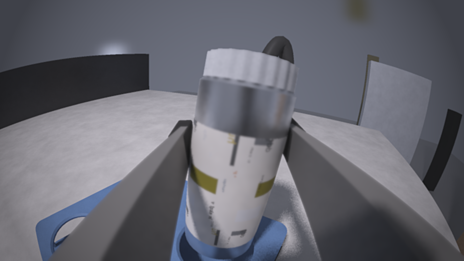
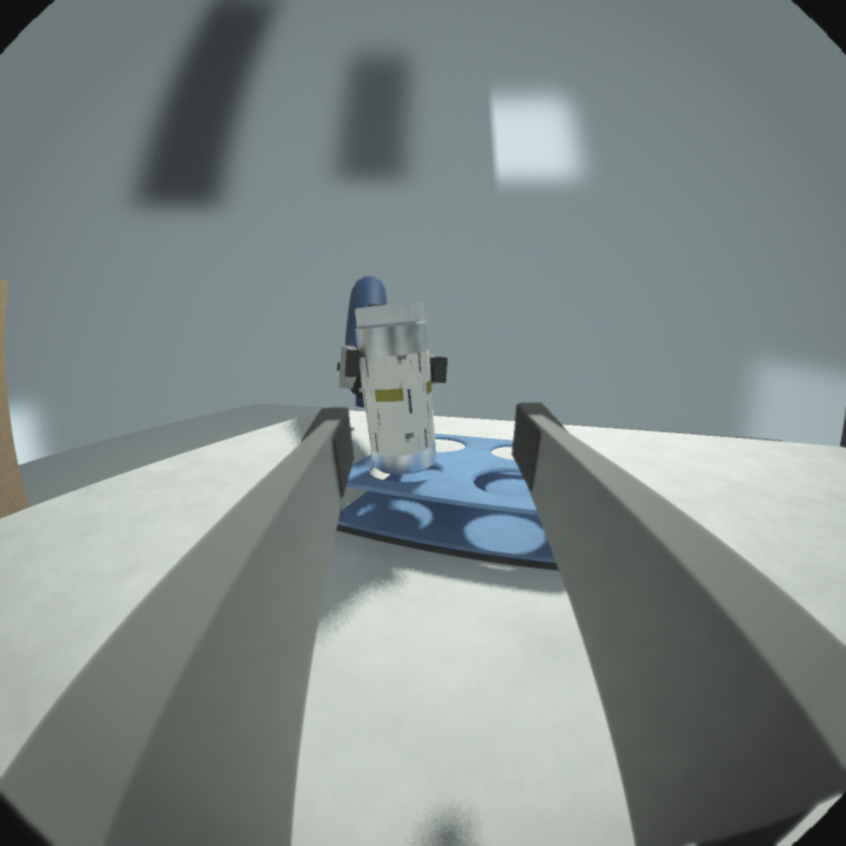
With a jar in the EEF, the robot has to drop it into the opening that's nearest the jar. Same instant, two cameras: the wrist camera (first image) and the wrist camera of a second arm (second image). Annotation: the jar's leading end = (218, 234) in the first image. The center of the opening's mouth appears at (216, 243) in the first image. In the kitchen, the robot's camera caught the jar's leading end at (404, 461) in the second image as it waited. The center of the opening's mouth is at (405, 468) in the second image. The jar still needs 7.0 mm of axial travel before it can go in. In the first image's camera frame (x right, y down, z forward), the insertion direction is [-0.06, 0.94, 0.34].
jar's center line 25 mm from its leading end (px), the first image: (223, 210)
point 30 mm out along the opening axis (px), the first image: (216, 219)
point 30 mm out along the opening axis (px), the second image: (405, 431)
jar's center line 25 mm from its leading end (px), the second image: (401, 431)
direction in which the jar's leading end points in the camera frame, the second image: [0.08, 0.95, 0.32]
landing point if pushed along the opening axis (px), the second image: (404, 470)
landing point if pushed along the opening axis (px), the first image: (218, 238)
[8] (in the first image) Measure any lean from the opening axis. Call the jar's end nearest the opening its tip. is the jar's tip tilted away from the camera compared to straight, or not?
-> no
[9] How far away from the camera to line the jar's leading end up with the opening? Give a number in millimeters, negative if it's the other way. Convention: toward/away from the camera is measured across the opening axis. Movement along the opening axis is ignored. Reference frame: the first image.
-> -4.5
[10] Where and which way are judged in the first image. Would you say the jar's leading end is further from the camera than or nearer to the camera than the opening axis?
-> further
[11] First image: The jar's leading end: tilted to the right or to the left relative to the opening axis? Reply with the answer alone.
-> left
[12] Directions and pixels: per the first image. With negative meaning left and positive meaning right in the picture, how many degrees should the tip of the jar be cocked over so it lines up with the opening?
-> 7°
